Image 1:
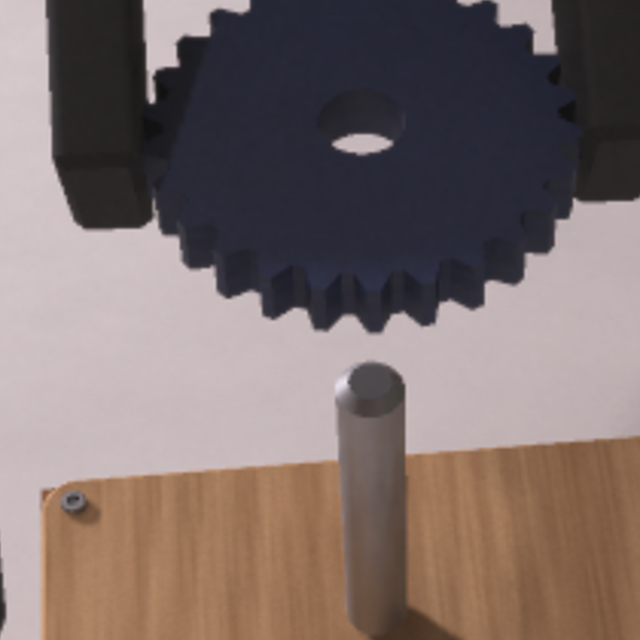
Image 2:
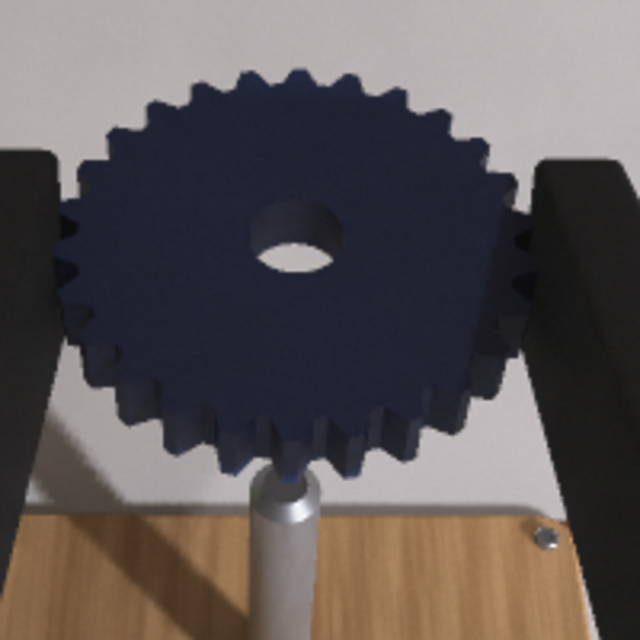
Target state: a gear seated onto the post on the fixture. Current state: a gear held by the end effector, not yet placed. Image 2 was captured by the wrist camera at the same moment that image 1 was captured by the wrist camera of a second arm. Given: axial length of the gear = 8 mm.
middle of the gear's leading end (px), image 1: (363, 165)
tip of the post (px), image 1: (370, 381)
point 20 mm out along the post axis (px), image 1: (367, 290)
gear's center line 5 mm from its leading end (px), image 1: (362, 137)
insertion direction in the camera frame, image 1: [-0.04, 0.57, 0.82]
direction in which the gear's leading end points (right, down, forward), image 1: [-0.04, 0.57, 0.82]
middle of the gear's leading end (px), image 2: (294, 279)
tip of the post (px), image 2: (285, 484)
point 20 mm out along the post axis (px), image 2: (289, 401)
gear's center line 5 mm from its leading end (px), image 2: (295, 251)
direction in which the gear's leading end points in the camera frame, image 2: [-0.02, 0.65, 0.76]
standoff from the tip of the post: 44 mm
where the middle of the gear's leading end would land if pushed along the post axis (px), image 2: (285, 484)
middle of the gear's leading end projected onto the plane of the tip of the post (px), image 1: (370, 381)
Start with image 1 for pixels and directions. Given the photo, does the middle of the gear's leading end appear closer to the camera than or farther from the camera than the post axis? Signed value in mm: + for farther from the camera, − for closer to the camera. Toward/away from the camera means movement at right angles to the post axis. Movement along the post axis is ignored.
0
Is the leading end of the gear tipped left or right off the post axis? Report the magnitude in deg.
left, 0.1°
